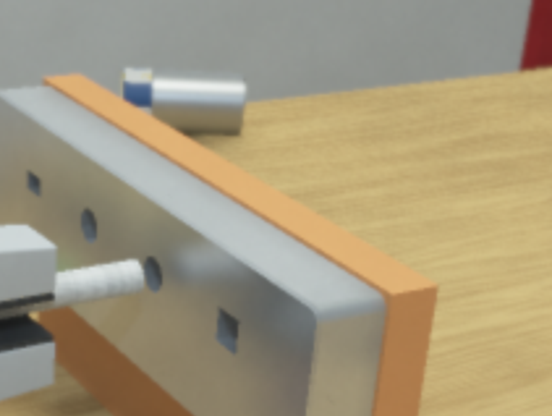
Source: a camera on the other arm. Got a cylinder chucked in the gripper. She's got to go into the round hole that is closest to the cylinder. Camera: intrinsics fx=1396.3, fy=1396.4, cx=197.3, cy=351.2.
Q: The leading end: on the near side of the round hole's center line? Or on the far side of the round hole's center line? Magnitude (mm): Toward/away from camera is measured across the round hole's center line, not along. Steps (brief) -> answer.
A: Leading end at (136, 276), round hole at (152, 274)
Gap along the axis ≈ 4.9 mm
Pushed straight in, it lands at (156, 273)
Its miss has a component of 3.5 px to the near side
Scale that way ≈ 2.19 px/mm
Offset = 3.5 / 2.19 = 1.6 mm
Answer: near side, 1.6 mm
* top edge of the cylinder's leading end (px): (133, 259)
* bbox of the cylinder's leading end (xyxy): [128, 259, 143, 293]
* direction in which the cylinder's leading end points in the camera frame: [0.88, -0.18, 0.45]
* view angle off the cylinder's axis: 65 deg
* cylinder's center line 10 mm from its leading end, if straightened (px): (94, 283)
